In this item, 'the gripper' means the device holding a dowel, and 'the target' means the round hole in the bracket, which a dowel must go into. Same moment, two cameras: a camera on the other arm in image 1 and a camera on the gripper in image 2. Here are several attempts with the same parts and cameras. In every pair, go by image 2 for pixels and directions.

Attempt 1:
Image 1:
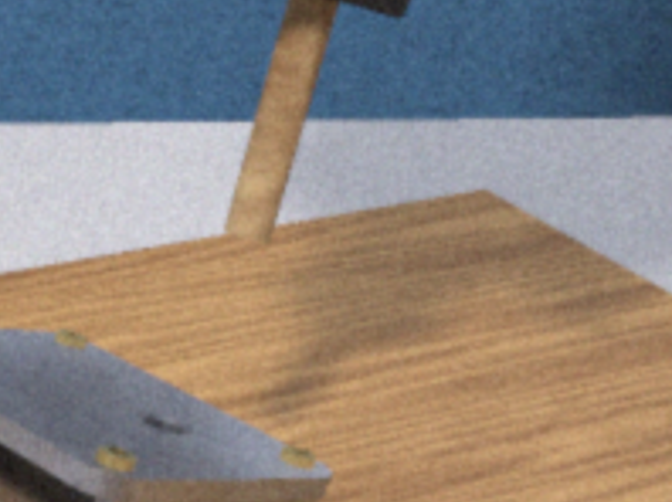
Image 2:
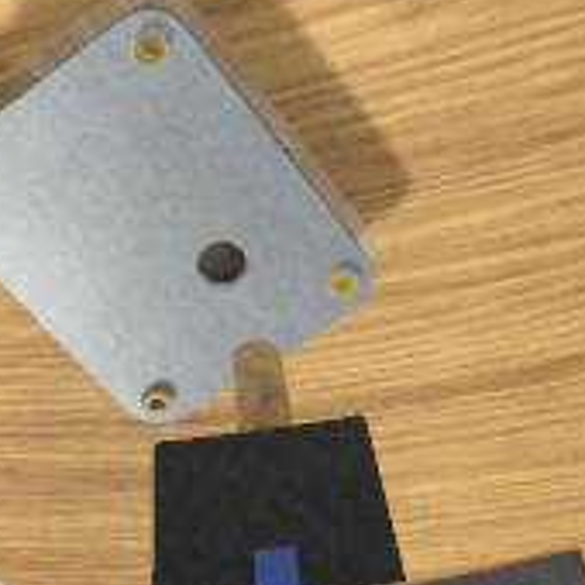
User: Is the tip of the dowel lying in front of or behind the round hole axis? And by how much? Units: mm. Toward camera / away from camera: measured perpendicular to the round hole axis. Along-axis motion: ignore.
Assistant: in front, 0.1 mm

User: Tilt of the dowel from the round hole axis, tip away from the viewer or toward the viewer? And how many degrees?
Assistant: away, 5 deg

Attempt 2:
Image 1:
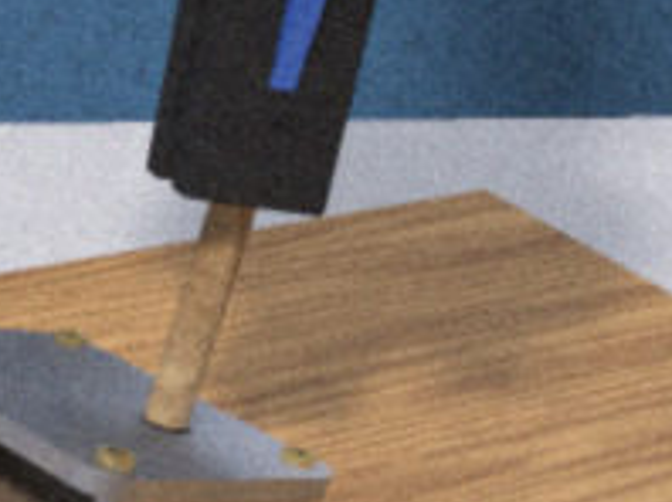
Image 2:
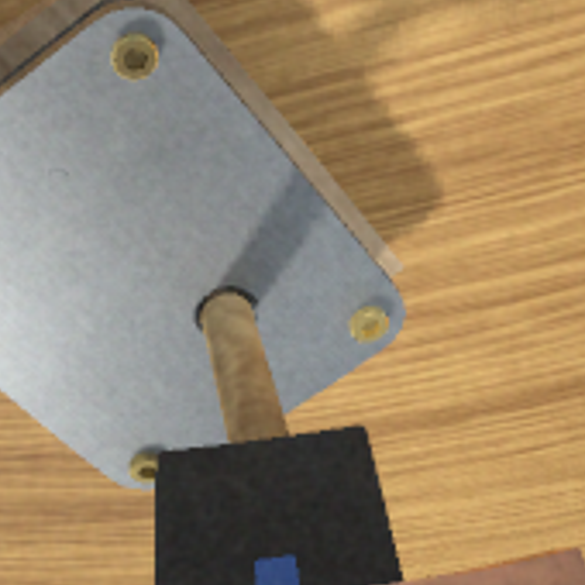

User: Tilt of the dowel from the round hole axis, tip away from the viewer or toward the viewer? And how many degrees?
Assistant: 0 deg

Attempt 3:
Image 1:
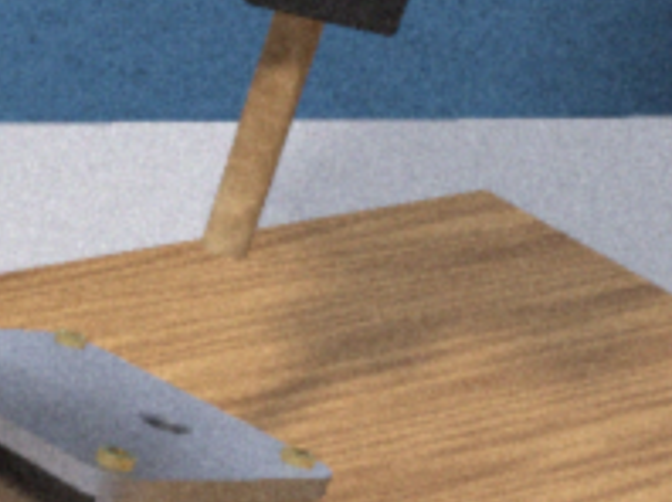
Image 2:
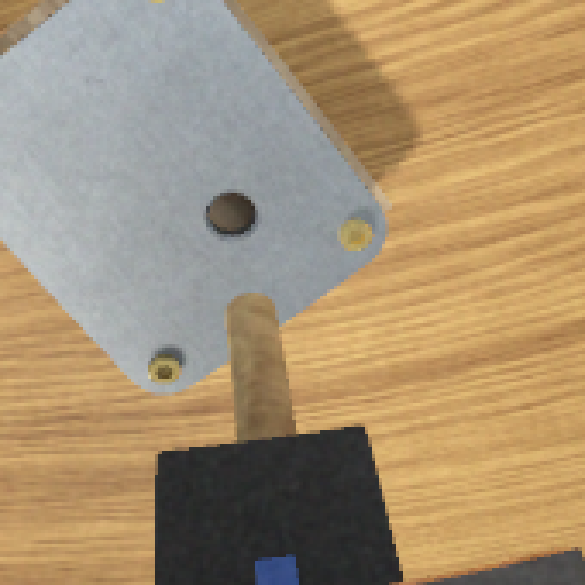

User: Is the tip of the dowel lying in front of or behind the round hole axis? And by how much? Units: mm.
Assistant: behind, 2.7 mm

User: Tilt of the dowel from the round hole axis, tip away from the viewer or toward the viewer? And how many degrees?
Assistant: toward, 8 deg

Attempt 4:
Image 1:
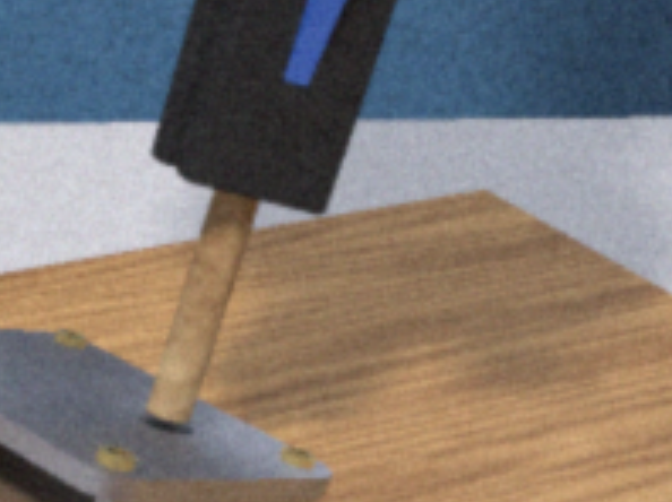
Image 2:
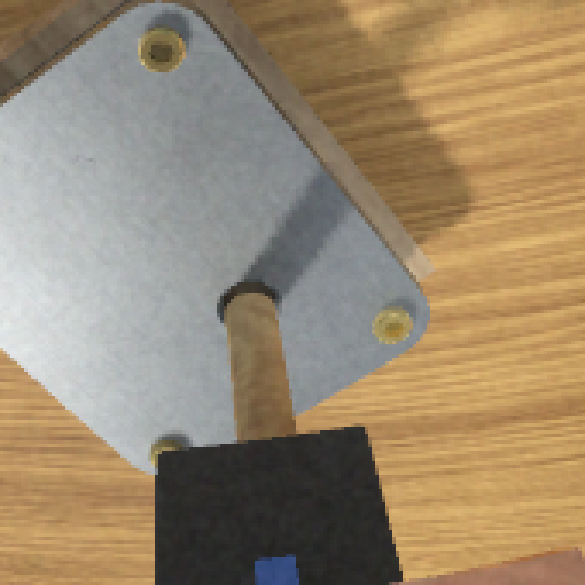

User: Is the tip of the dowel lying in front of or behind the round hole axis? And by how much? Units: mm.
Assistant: 0.0 mm

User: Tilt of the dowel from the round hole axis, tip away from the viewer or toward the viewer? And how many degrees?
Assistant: 0 deg
